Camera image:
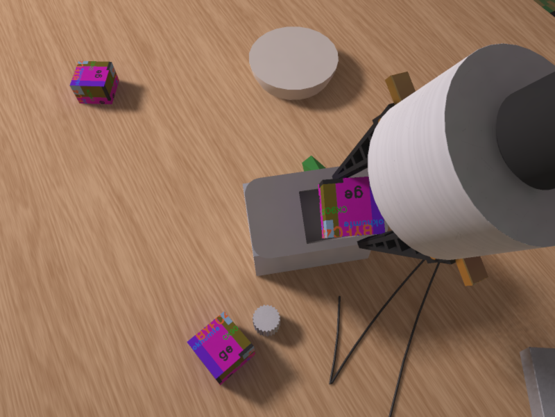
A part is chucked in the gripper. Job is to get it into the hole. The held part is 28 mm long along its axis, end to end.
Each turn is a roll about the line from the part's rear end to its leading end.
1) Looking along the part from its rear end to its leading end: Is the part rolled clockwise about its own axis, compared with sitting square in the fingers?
Yes
